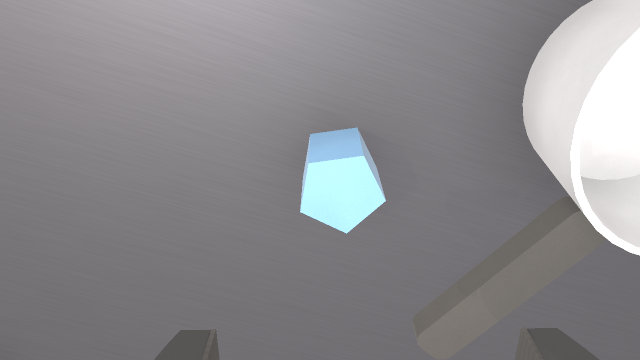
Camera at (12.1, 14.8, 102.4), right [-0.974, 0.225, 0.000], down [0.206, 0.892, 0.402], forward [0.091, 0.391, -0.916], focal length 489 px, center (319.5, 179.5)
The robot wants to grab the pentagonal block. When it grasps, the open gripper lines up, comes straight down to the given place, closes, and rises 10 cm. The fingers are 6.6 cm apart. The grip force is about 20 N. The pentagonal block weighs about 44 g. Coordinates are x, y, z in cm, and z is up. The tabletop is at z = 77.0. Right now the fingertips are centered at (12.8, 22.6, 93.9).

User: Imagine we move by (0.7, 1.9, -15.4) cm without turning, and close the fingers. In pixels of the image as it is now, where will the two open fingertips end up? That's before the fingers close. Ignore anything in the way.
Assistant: (273, 167) and (398, 166)

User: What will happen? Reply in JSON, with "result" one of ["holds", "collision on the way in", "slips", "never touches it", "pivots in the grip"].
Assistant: {"result": "holds"}
